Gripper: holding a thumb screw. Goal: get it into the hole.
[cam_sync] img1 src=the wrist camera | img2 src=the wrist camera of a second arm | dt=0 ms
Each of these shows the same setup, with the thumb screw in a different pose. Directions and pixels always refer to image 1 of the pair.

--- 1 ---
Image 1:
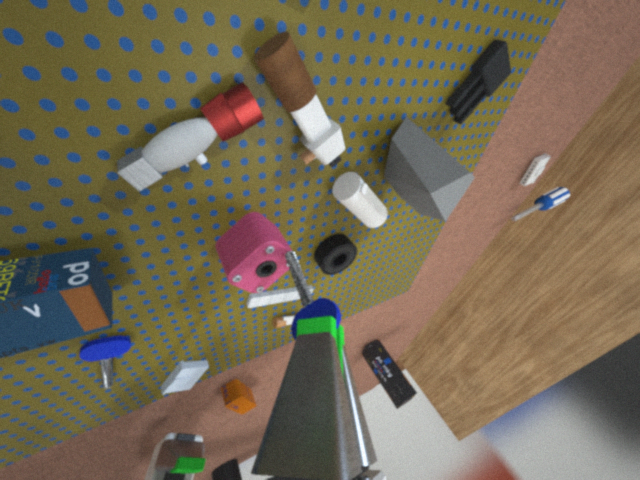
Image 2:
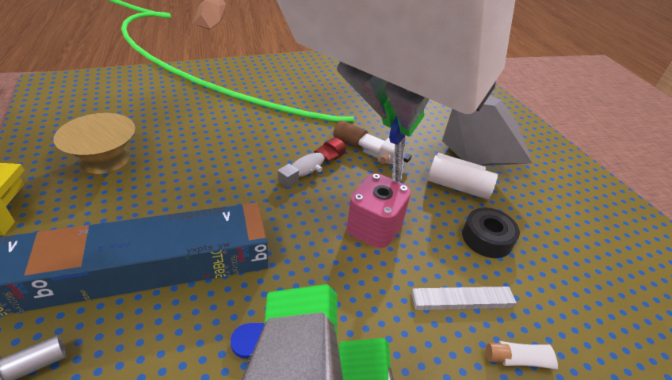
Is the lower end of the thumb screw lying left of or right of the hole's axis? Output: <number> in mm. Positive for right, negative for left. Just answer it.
+15.0
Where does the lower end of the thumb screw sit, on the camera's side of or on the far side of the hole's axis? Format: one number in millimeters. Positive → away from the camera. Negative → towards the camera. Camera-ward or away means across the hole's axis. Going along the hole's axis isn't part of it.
-2.8
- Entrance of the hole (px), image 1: (266, 269)
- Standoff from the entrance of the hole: 0.5 mm

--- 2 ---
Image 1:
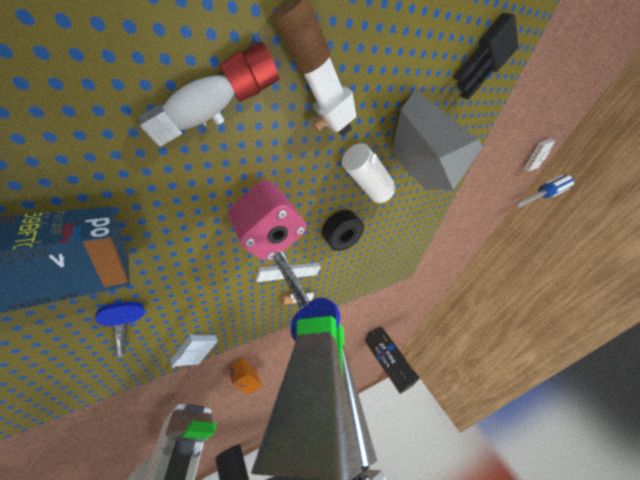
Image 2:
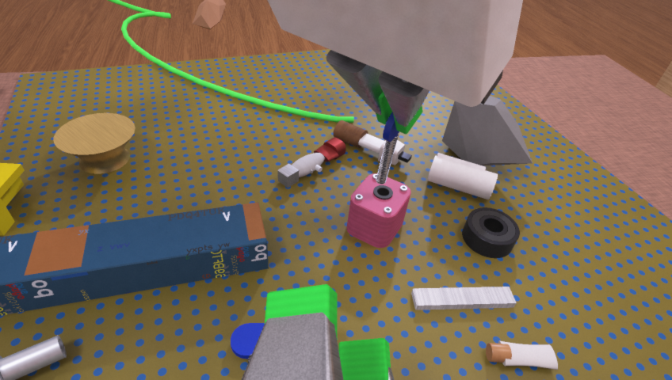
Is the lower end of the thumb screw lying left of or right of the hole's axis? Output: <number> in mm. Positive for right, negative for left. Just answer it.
-5.6
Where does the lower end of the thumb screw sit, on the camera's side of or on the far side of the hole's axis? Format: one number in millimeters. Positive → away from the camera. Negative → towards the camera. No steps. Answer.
+0.6
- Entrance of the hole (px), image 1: (278, 235)
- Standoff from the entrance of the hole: 11.9 mm
